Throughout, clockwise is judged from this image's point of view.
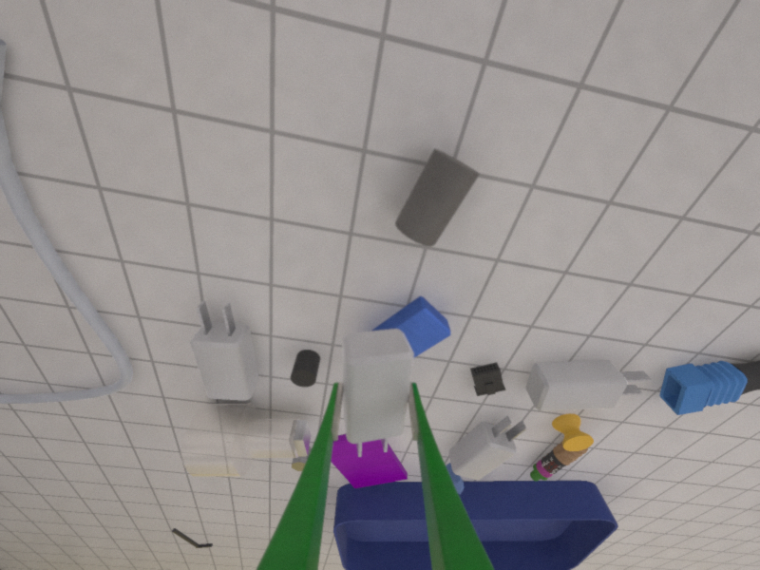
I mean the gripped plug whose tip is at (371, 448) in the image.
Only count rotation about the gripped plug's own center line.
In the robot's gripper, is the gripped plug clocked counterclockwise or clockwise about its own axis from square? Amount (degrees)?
12° counterclockwise
